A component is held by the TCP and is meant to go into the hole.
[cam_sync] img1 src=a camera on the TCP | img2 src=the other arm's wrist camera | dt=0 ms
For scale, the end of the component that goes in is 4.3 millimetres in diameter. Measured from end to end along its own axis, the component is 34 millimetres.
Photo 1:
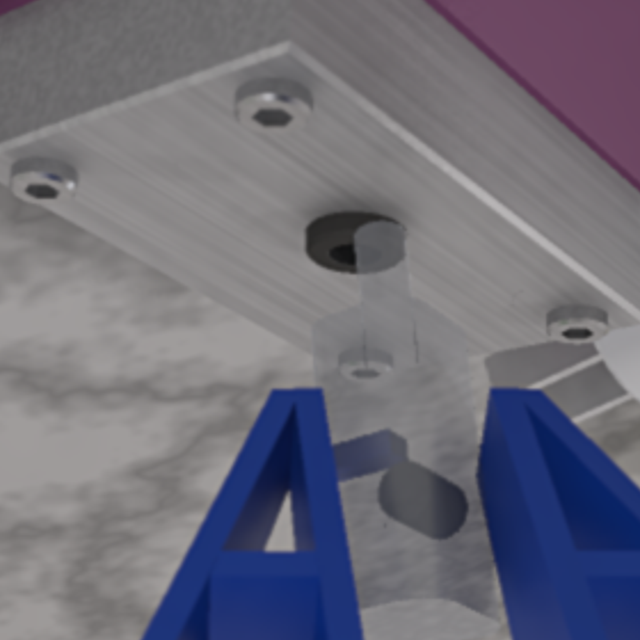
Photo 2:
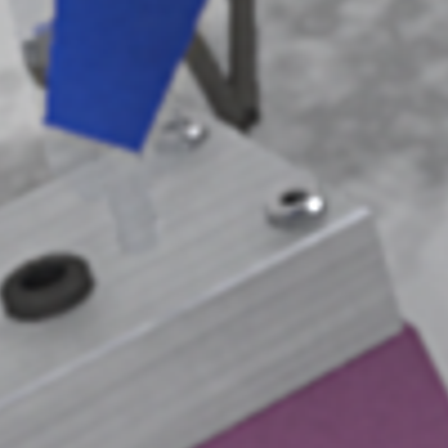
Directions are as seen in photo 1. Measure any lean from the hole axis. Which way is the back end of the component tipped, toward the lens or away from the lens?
Toward the lens

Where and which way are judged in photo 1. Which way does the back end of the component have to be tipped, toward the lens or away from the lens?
Away from the lens

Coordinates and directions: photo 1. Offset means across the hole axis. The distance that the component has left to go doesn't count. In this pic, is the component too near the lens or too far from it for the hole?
Too near

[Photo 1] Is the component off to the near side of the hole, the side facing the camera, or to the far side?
near

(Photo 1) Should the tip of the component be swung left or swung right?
It should be swung right.

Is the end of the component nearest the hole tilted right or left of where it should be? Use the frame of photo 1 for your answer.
left

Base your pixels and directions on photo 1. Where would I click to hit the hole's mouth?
[355, 255]

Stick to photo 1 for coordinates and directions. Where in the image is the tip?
[379, 233]

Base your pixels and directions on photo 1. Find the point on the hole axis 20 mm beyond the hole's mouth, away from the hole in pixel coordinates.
[349, 463]

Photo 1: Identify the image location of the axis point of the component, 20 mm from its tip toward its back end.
[399, 450]

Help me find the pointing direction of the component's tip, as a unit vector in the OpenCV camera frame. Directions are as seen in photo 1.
[0.00, -0.85, 0.52]

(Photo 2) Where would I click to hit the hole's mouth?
[42, 276]

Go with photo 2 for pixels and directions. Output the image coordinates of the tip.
[140, 241]

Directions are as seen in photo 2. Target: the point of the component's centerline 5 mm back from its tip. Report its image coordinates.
[130, 200]

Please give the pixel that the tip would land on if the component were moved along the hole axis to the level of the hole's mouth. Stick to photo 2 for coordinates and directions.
[148, 266]

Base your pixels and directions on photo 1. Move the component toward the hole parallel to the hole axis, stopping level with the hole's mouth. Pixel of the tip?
[380, 203]

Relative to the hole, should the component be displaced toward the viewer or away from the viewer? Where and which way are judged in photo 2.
Away from the viewer

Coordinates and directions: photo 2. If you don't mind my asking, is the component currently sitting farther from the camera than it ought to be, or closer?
closer
